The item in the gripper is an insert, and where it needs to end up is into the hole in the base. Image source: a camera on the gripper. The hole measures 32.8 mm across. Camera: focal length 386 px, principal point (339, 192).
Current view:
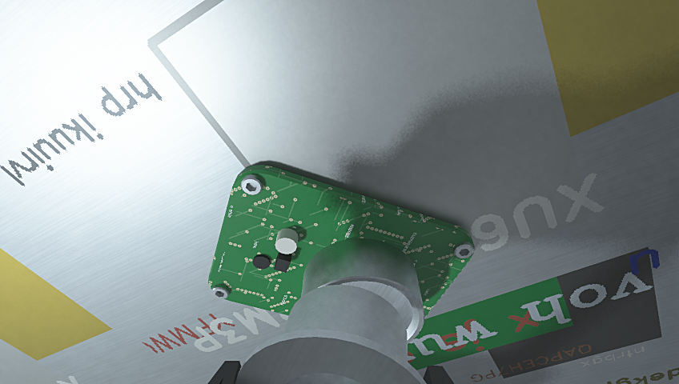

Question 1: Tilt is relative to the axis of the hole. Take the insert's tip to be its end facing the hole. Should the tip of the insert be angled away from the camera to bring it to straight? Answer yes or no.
no
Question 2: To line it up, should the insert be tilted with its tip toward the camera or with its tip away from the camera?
Tilt it 10° with its tip toward the camera.
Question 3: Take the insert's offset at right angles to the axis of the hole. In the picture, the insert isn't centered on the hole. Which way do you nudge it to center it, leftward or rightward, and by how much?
Rightward, 5 mm
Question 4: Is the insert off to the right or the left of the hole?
It's off to the left.
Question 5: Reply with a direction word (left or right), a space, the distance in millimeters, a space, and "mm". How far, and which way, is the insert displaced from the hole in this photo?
left 5 mm
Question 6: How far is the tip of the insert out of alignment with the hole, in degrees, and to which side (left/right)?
8 degrees, right
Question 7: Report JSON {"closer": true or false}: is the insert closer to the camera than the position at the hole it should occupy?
{"closer": true}
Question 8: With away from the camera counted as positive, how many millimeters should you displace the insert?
13 mm
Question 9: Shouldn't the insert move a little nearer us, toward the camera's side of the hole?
No
